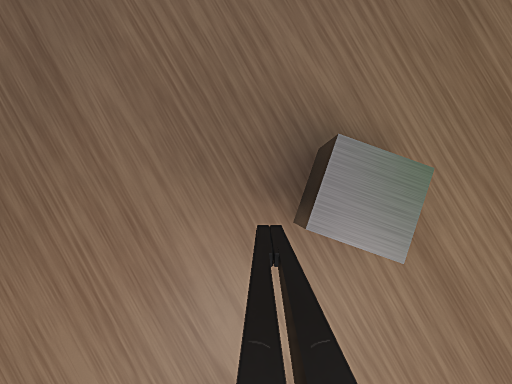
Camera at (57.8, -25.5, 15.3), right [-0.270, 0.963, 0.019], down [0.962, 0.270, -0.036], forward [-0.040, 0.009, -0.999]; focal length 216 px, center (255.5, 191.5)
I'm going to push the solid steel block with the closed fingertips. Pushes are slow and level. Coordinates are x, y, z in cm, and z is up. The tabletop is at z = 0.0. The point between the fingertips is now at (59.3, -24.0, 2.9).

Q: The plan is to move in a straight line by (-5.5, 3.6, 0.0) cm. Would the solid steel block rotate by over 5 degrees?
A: Yes.
